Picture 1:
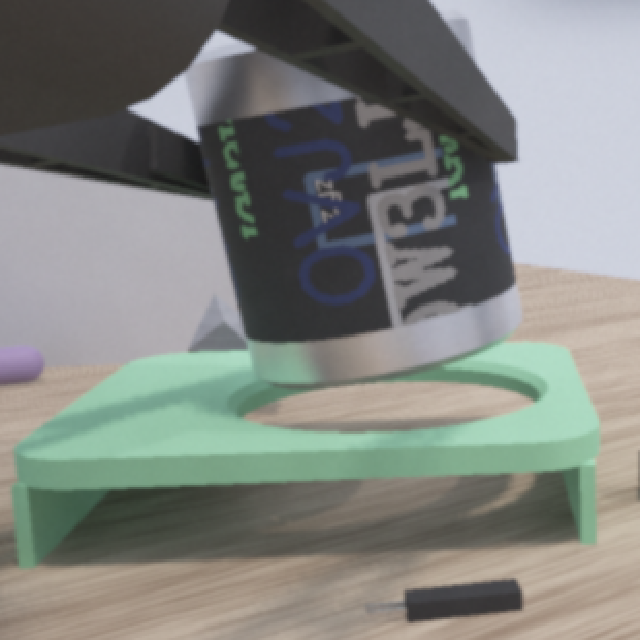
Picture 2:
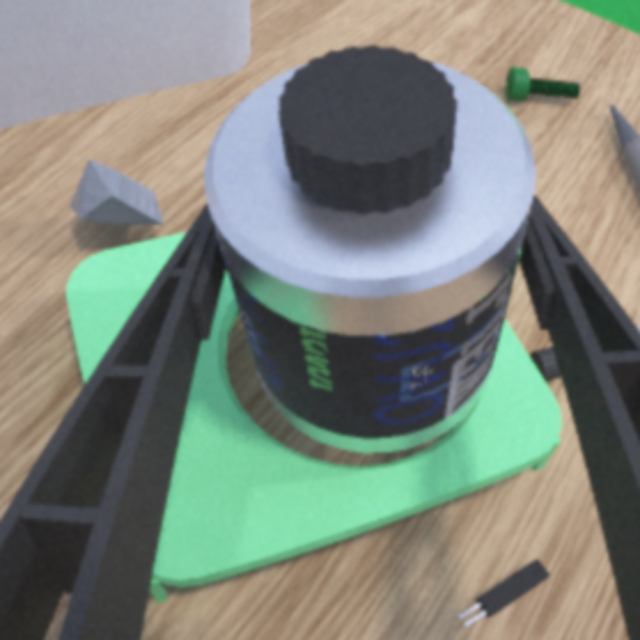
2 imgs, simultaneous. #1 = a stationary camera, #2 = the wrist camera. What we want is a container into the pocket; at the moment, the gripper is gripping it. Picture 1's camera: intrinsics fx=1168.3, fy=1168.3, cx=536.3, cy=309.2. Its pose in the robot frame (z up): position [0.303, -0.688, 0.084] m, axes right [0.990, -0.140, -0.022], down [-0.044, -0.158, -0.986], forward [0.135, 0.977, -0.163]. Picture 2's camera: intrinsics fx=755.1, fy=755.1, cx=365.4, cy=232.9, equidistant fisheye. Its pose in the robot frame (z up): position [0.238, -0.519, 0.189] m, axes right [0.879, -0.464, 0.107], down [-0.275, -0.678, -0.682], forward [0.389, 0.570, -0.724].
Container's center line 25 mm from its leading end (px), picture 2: (373, 289)
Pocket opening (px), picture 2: (353, 346)
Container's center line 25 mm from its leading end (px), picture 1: (368, 240)
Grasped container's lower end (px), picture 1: (391, 349)
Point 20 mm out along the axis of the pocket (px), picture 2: (361, 300)
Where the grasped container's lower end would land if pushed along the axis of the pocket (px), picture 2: (369, 368)
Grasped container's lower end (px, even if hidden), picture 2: (374, 344)
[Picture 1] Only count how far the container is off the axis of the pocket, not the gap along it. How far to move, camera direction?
8 mm away from the camera.
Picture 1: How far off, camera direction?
8 mm too close to the camera.
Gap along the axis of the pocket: 11 mm
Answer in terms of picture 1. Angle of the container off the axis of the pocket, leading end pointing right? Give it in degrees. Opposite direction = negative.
9
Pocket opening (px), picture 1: (390, 390)
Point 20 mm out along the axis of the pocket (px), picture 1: (386, 305)
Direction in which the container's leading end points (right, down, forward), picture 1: [0.17, 0.96, 0.20]
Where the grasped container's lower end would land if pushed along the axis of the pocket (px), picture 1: (393, 398)
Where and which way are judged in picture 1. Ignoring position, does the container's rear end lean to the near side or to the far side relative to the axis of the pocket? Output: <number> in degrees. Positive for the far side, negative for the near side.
-1
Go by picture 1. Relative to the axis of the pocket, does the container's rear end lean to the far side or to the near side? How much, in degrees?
1 degree to the near side
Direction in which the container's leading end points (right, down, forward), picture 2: [0.02, 0.62, 0.78]
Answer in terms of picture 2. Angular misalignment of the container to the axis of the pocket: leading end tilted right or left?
Right
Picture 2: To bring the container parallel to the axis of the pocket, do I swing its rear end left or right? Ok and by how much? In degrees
7 degrees right
